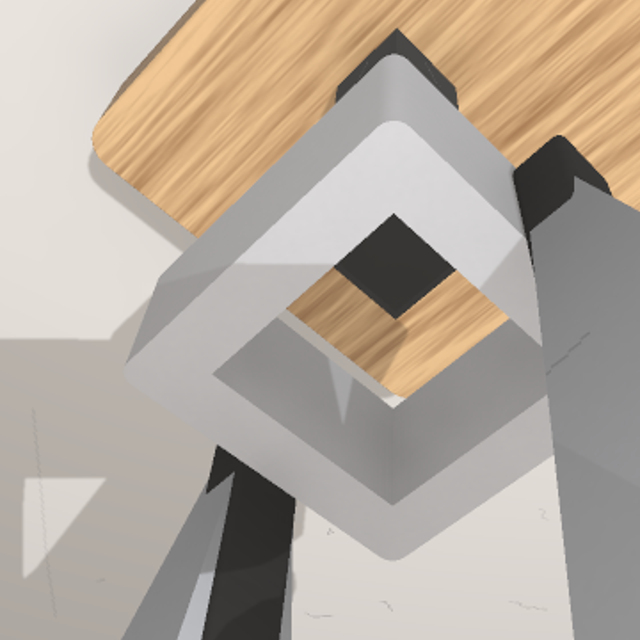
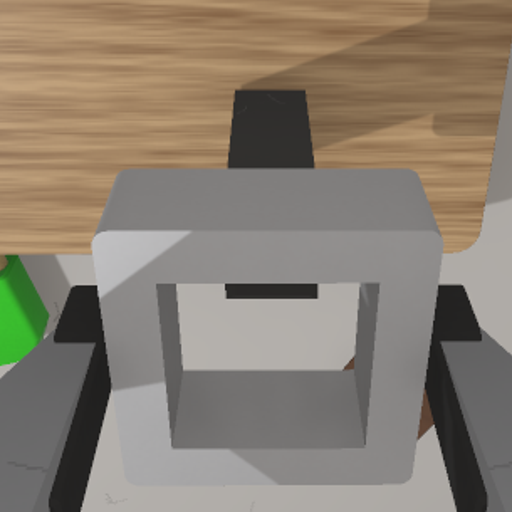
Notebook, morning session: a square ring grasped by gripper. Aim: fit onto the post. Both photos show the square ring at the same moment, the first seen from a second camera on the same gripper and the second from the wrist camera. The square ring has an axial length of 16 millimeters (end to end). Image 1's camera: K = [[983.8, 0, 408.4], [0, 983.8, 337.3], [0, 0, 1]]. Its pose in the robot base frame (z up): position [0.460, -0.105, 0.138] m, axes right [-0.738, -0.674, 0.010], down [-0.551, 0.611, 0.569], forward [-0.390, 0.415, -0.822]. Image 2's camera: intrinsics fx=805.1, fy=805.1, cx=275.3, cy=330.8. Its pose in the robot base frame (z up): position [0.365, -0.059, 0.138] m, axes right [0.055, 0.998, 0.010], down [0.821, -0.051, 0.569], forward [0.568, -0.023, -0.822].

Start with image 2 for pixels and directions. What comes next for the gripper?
It's lined up and straight, so slide it straight on.
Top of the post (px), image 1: (396, 258)
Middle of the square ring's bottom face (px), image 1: (393, 284)
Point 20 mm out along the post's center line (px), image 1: (396, 359)
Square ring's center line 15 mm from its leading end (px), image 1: (393, 365)
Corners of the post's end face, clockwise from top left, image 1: (332, 258), (396, 201), (459, 258), (395, 311)
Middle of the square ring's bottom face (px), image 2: (268, 297)
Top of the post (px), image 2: (271, 263)
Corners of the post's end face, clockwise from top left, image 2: (233, 231), (309, 230), (307, 295), (235, 295)
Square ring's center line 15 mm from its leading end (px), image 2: (268, 364)
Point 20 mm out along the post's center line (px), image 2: (272, 345)
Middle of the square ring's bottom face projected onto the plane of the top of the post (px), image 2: (268, 269)
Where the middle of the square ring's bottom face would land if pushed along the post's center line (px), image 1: (393, 250)
